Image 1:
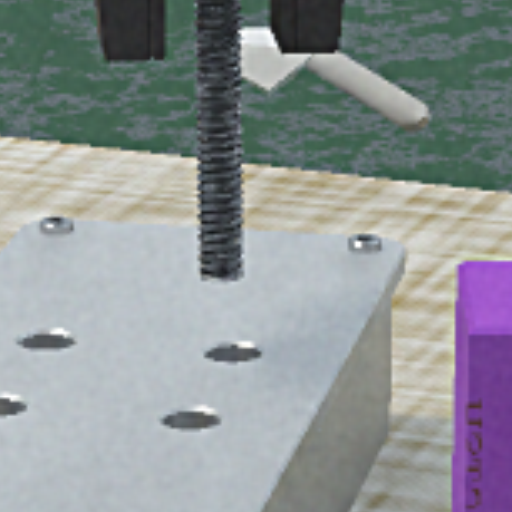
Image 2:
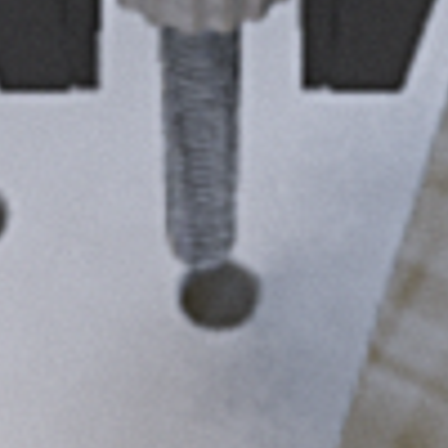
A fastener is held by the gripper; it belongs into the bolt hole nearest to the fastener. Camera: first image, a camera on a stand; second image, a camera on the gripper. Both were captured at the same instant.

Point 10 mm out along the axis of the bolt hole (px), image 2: [219, 239]
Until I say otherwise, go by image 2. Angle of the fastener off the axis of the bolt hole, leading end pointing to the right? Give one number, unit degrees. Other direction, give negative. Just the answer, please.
0
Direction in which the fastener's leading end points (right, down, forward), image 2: [-0.01, 0.48, 0.88]
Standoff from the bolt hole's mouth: 9.9 mm
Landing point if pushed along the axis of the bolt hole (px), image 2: [201, 292]
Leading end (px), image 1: [220, 276]
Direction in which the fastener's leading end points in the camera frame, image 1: [0.03, 0.91, 0.42]
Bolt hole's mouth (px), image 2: [218, 292]
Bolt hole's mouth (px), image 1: [233, 351]
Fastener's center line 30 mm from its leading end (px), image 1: [218, 35]
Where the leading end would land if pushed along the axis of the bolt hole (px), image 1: [221, 352]
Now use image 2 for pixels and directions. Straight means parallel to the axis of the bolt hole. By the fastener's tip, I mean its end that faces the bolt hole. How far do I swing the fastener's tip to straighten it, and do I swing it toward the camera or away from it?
3°, away from the camera
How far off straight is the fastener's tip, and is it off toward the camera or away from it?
3°, toward the camera
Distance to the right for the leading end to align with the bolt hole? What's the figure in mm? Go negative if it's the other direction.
1.5
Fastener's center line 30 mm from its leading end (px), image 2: [200, 20]
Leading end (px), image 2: [201, 240]
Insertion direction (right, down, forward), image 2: [-0.01, 0.44, 0.90]
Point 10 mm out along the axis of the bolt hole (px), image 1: [232, 274]
